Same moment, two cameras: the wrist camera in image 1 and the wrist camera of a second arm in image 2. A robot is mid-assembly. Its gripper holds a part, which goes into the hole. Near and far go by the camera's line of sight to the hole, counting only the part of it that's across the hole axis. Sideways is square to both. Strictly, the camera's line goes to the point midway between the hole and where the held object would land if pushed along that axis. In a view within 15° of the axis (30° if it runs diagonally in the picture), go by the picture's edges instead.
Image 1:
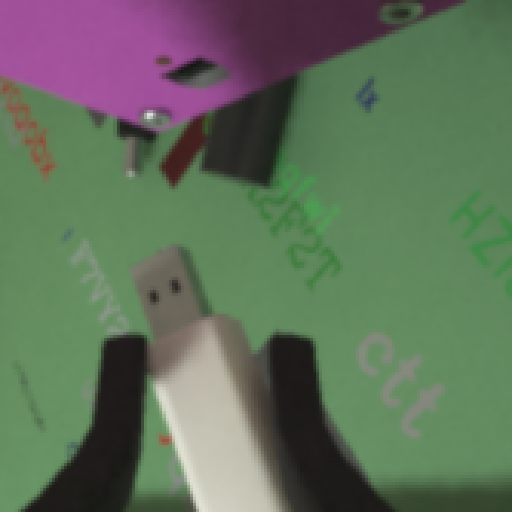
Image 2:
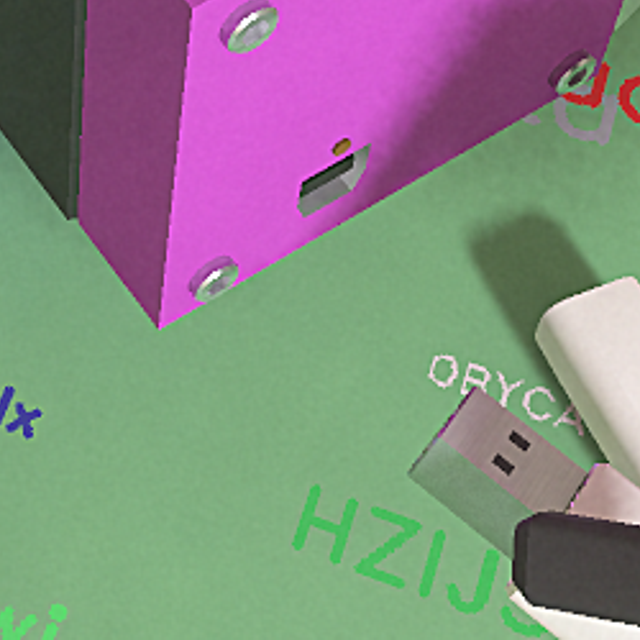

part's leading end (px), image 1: [163, 259]
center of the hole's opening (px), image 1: [198, 75]
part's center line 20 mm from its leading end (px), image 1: [209, 386]
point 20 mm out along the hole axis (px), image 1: [198, 214]
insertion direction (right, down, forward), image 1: [0.00, -1.00, 0.08]
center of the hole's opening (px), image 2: [332, 183]
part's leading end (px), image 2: [437, 433]
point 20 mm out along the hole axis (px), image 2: [469, 344]
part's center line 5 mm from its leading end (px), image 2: [484, 470]
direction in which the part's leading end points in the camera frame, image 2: [-0.76, -0.58, 0.29]
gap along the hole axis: 25 mm
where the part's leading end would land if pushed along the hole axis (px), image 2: [265, 223]
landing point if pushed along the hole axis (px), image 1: [164, 93]

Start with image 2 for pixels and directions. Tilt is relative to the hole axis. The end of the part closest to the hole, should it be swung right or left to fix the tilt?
It should be swung right.

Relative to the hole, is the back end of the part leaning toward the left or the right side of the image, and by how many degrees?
Toward the right side, 12 degrees

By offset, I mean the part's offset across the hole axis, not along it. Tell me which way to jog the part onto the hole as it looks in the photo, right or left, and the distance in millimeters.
Right, 7 millimeters

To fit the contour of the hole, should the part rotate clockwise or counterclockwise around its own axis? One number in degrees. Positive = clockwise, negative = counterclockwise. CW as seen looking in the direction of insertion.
-21

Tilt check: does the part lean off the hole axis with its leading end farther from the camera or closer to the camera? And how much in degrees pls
17° closer

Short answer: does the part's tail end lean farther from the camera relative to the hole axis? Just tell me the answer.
yes

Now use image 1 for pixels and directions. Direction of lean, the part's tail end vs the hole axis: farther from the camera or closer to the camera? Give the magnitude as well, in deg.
7° closer
